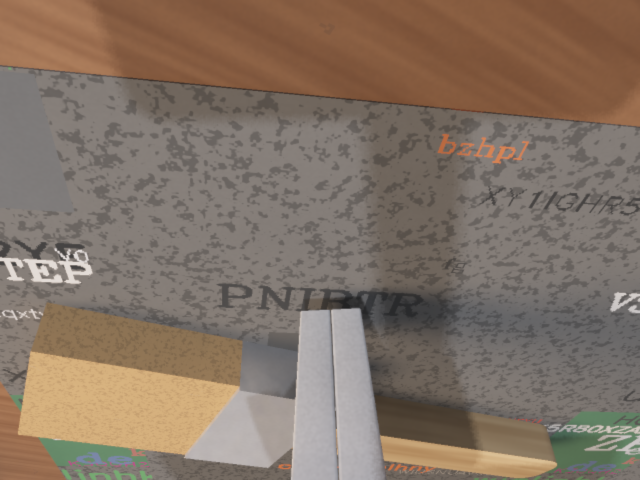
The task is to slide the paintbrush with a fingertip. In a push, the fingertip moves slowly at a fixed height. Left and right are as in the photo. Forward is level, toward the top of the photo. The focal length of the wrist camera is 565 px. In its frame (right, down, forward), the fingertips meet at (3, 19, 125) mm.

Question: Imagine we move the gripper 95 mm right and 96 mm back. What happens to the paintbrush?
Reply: It slides along with almost no turn.
